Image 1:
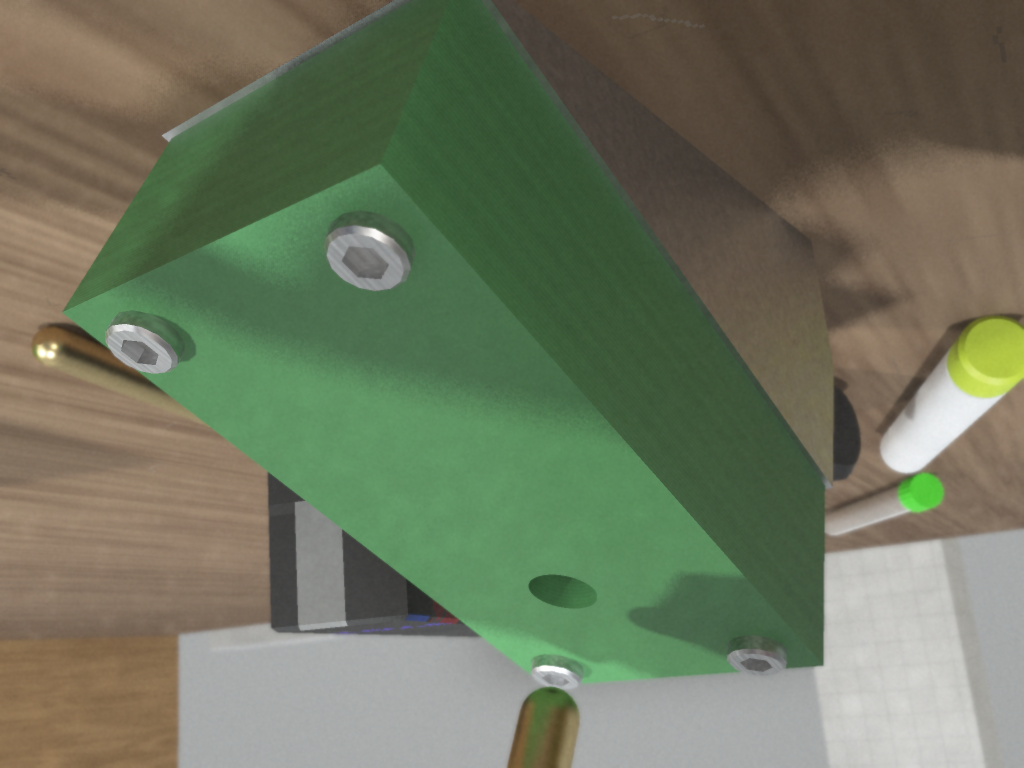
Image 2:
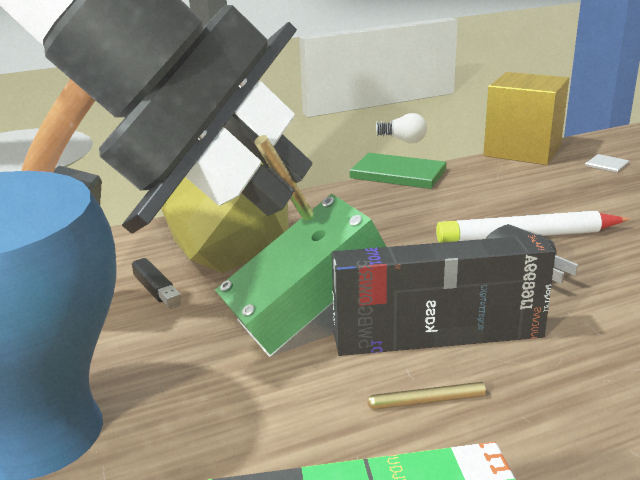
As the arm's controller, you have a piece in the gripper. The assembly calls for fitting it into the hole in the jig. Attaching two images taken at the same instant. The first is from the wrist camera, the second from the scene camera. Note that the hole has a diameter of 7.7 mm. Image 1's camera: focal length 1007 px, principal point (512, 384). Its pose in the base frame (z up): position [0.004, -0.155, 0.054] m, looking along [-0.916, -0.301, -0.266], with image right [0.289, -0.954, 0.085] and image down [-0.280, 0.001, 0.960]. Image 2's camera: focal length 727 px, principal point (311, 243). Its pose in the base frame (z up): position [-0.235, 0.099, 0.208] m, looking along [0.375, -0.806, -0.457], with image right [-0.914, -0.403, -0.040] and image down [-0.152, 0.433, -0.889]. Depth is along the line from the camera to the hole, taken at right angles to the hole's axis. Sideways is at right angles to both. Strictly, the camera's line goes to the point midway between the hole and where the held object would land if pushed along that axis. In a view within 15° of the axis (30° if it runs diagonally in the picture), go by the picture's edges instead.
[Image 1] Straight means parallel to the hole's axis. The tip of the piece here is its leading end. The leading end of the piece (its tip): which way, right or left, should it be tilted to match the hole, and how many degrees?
Left, 2.1°
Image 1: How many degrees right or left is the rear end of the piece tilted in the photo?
2.1° left.
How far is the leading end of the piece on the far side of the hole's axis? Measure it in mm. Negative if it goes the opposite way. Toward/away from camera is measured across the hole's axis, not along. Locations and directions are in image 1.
+1
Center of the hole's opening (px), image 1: (562, 591)
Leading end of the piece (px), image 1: (555, 689)
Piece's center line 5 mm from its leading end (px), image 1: (545, 736)
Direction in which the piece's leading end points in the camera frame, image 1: [0.23, -0.78, 0.58]
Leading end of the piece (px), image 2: (310, 218)
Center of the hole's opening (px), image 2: (318, 235)
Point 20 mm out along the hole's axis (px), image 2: (300, 206)
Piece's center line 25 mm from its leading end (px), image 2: (287, 182)
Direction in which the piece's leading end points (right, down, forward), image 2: [0.42, 0.65, 0.63]
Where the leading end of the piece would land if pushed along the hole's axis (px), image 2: (319, 233)
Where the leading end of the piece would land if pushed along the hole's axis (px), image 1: (571, 596)
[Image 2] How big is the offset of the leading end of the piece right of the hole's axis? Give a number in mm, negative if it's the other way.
+1
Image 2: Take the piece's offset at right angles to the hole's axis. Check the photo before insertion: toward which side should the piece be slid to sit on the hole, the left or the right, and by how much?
The left, 1 mm
